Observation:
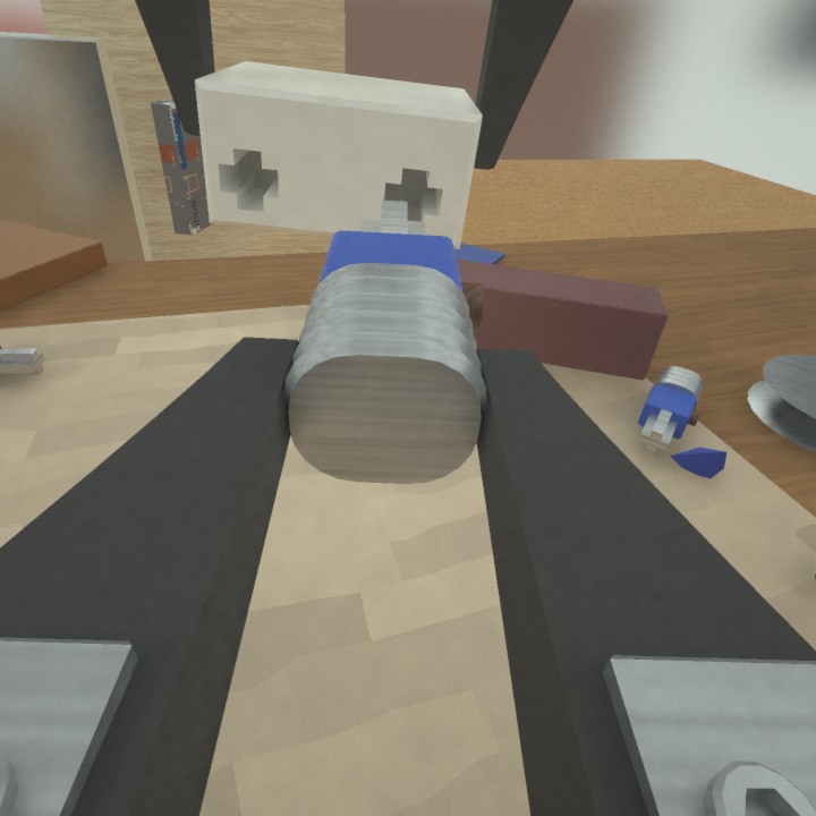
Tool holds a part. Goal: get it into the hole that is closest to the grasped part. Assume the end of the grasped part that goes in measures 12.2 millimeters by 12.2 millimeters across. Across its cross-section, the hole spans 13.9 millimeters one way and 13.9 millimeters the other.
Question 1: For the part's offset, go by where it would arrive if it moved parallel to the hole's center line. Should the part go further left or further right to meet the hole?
right
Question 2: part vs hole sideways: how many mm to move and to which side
4.2 mm, right
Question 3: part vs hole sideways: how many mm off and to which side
4.2 mm, left
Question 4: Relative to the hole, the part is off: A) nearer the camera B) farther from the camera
A
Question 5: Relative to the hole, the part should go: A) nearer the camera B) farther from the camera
B
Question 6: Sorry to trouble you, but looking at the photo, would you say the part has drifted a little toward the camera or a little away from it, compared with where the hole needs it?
toward
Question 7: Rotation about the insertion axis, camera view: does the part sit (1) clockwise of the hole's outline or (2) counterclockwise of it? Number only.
2
